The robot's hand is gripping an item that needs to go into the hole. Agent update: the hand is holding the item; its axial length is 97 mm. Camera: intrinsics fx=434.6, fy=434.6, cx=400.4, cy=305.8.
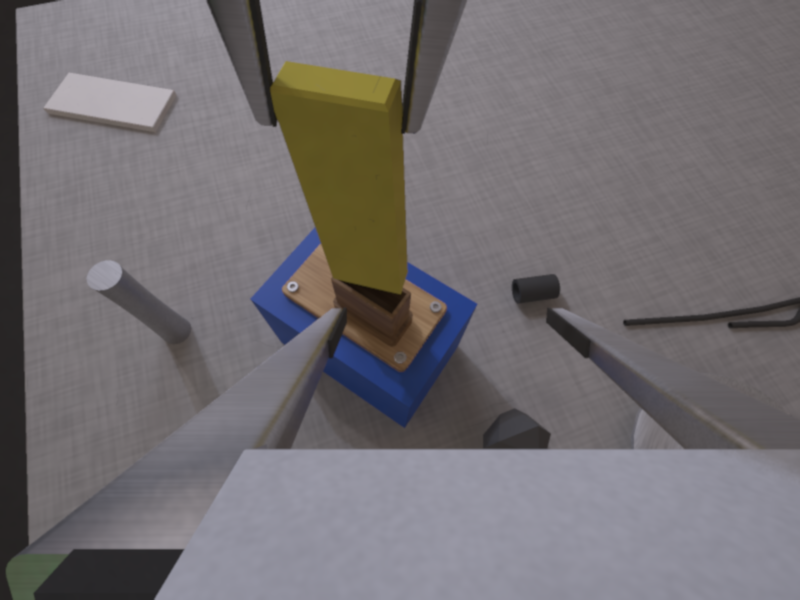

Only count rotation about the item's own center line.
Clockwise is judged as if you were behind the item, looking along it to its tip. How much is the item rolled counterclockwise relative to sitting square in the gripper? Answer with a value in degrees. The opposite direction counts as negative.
-18
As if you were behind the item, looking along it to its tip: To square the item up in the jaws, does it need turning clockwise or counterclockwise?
counterclockwise
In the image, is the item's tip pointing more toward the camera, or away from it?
away
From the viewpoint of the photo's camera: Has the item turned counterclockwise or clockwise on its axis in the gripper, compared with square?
clockwise
